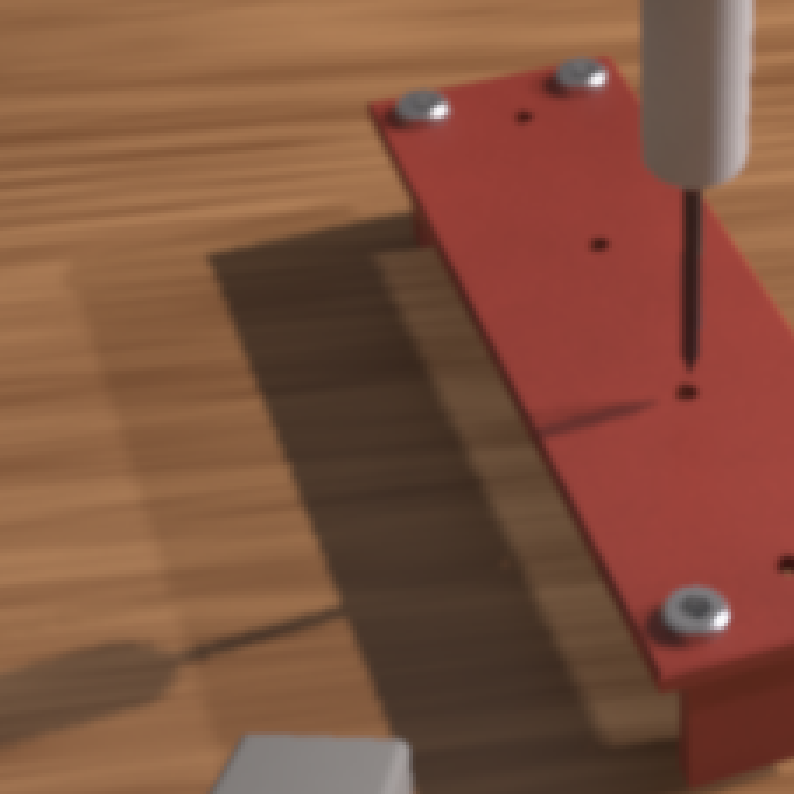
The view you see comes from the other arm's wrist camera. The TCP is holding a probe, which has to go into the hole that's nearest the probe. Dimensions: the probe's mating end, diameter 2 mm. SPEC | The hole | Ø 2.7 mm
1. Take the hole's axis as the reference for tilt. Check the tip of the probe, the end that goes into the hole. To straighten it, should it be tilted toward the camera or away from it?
Toward the camera
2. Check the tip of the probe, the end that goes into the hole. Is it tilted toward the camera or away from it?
Away from it
